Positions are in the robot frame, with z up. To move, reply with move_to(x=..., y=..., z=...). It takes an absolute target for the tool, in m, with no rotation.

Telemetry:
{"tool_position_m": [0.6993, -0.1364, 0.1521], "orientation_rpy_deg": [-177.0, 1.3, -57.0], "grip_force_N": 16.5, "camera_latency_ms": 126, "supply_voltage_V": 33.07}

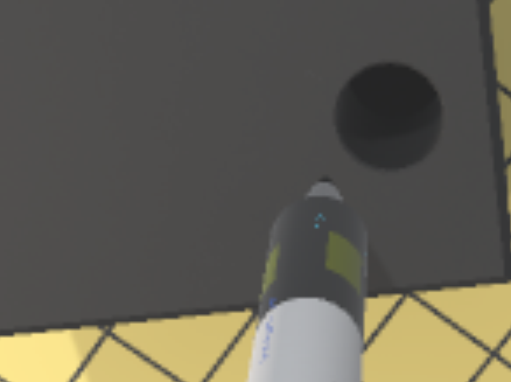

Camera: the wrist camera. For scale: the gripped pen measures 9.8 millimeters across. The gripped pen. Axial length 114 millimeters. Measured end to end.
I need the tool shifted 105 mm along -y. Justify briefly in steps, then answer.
Now at [0.6993, -0.1364, 0.1521]
Move by [0.0000, -0.1050, 0.0000]
x: 0.6993 + 0.0000 = 0.6993
y: -0.1364 - 0.1050 = -0.2414
z: 0.1521 + 0.0000 = 0.1521
Answer: move_to(x=0.6993, y=-0.2414, z=0.1521)
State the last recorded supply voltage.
33.07 V
